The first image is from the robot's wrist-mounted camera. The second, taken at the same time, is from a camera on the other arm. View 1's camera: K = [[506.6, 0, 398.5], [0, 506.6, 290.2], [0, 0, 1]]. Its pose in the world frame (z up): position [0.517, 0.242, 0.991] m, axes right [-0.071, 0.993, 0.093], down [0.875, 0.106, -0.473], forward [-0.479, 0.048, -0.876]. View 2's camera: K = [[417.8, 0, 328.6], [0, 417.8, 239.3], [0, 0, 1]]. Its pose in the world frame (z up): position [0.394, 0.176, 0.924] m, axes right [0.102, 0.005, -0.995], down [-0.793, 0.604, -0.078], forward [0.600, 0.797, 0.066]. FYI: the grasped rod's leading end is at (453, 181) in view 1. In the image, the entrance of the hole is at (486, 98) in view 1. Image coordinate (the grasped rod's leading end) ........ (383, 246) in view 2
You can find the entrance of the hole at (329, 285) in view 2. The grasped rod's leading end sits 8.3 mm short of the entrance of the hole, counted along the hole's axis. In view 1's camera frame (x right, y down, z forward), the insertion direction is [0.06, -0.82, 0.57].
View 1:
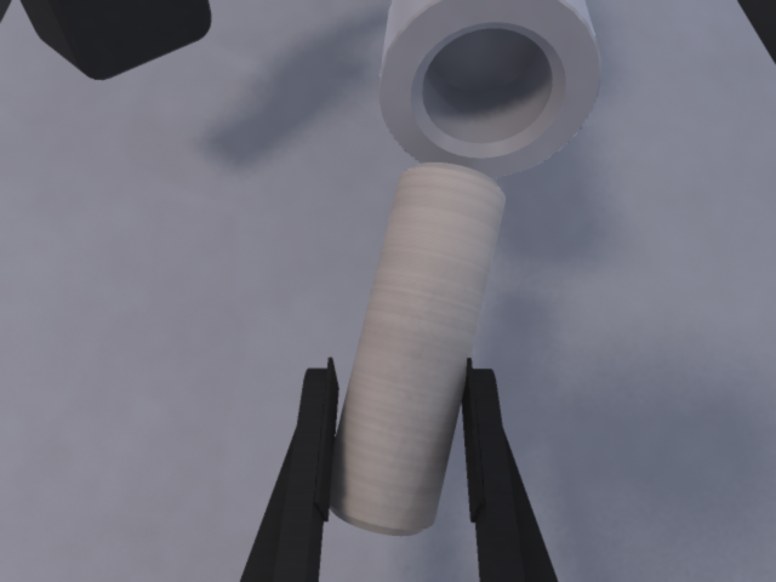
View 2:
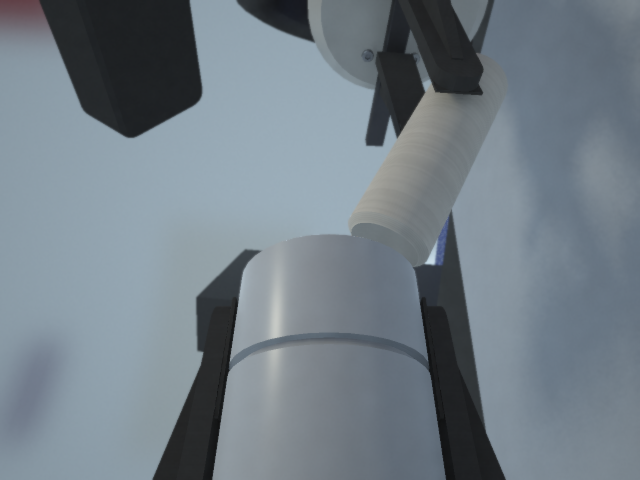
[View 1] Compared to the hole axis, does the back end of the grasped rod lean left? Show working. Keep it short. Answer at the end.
Tip at (453, 181)
50 mm back along its center line: (392, 444)
If it were straight, that would be at (453, 442)
The difference has a component of 76.1 px left
At about 6.36 px/mm, that's 76.1 / 6.36 = 12.0 mm
Its back end leans asin(12.0 / 50) = 14° that way, so its tip points right
=> Yes
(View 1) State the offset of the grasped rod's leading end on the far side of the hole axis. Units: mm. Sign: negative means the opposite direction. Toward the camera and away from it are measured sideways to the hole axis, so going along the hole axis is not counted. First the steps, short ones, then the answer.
View 1: tip at (453, 181), hole at (486, 98)
View 2: tip at (383, 246), hole at (329, 285)
Let g be the gap along the axis, d the offset away from view 1's camera, and s the offset to the right in view 1
s ≈ -6.4 mm
In view 1 it looks 13.9 mm out along the axis: 0.57 g + 0.82 d + 0.05 s = 13.9
In view 2 it looks 9.0 mm out along the axis: 0.86 g - 0.12 d - 0.5 s = 9.0
Solving: g = 8.4 mm, d = 11.5 mm
=> 11.5
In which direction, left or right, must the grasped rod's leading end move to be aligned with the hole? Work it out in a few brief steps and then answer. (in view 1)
Tip at (453, 181), hole at (486, 98)
Gap along the axis ≈ 8.3 mm
Pushed straight in, it lands at (453, 151)
Its miss has a component of 34.1 px left
Scale that way ≈ 5.36 px/mm
Offset = 34.1 / 5.36 = 6.4 mm
=> Right
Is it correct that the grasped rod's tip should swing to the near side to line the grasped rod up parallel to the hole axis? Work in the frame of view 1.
No
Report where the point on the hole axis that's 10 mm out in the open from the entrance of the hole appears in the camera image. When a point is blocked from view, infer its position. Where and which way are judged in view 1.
(488, 134)
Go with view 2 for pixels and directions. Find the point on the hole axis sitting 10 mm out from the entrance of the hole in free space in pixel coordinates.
(329, 249)
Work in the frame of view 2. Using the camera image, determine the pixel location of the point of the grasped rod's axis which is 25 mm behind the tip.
(424, 170)
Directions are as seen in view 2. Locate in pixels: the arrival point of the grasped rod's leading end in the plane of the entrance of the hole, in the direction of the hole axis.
(386, 277)
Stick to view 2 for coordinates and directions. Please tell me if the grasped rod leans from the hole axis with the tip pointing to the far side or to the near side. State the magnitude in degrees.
6° to the far side
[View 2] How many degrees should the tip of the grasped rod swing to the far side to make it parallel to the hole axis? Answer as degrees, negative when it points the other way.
-6
